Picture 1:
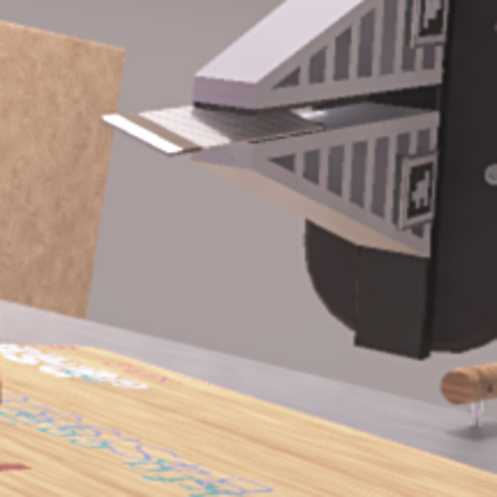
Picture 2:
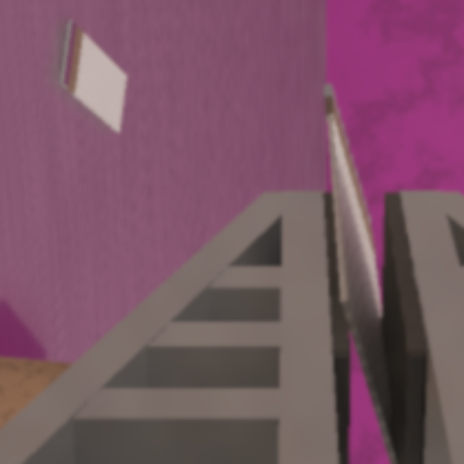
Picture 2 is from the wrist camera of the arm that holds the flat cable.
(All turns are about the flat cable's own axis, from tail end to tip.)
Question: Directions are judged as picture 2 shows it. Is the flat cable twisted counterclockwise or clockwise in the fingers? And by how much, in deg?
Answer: Counterclockwise, 16°

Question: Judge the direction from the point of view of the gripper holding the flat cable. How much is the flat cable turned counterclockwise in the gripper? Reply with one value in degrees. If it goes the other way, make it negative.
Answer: 16

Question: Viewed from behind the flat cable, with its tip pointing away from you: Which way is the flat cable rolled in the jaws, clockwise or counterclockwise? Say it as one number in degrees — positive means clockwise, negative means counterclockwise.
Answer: -16
